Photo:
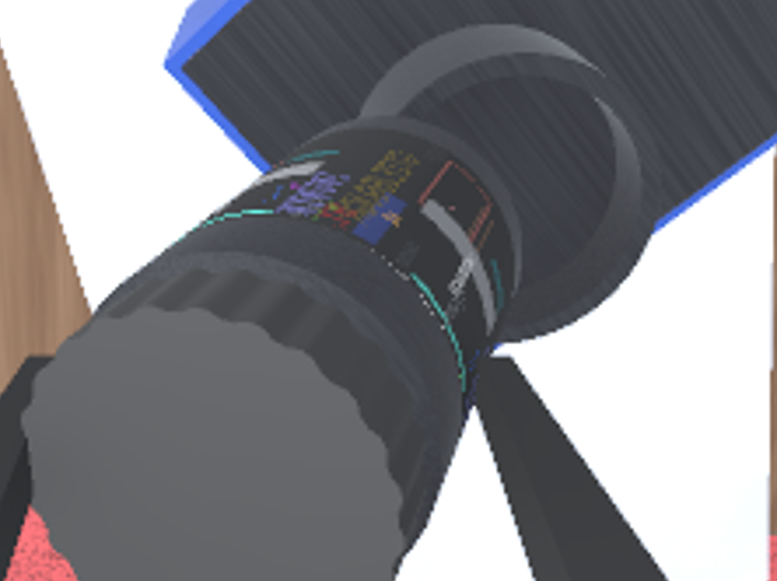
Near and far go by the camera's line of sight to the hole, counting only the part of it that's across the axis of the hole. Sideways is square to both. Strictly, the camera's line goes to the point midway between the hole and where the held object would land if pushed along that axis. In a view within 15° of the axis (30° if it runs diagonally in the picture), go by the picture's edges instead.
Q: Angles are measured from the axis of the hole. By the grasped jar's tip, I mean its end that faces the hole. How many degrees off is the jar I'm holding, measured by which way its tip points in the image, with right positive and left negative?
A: 16.3°
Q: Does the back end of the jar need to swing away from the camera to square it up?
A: Yes
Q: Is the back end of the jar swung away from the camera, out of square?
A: No
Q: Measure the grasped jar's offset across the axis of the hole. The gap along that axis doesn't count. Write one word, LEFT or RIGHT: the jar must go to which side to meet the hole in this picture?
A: RIGHT
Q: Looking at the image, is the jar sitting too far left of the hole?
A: Yes
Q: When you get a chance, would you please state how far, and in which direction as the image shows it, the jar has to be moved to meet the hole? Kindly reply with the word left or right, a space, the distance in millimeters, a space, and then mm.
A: right 22.9 mm
